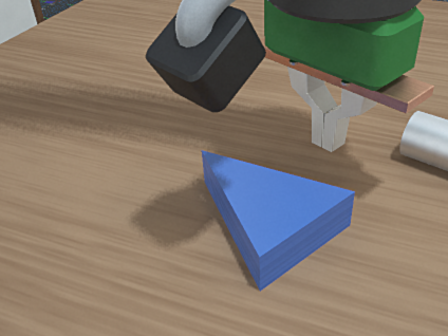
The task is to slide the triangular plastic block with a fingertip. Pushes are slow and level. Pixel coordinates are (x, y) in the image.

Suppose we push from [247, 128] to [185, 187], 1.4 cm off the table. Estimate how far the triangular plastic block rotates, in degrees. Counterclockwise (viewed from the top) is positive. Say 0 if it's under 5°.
30
